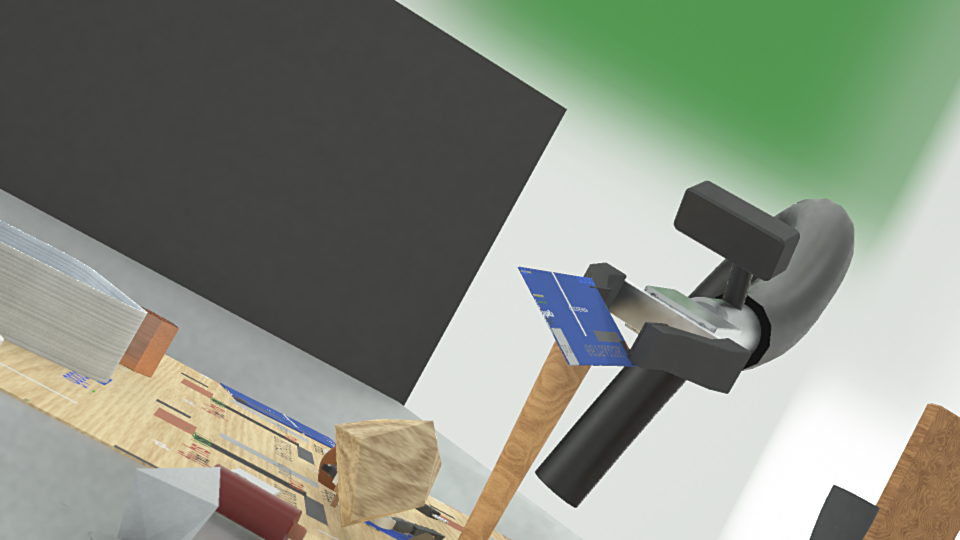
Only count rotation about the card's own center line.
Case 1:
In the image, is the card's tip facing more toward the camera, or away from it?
Toward
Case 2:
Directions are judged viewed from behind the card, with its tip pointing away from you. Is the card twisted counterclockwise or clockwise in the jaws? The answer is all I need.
Counterclockwise
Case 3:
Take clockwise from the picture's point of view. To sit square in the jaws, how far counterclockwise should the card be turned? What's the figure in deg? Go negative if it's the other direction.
29
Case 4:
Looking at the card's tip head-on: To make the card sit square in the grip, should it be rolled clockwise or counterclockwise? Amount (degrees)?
29° counterclockwise
